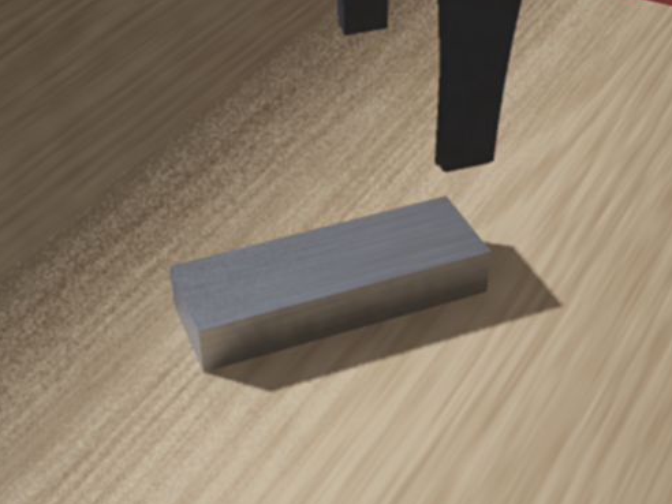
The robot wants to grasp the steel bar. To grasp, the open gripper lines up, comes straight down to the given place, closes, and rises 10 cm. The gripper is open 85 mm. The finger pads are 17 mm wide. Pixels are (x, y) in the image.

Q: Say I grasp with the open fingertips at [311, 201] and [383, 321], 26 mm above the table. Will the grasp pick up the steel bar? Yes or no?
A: No
